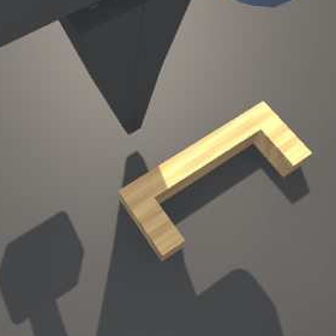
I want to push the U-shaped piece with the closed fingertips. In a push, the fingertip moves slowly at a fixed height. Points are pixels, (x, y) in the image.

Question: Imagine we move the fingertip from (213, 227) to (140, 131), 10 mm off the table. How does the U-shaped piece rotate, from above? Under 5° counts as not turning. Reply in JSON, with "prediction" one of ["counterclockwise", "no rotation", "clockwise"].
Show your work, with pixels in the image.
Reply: In the image, it goes mostly up.
The center of mass is at (207, 168).
The push's line passes left of the center of mass.
Pushing up, left of the center of mass, turns it clockwise.
Answer: {"prediction": "clockwise"}
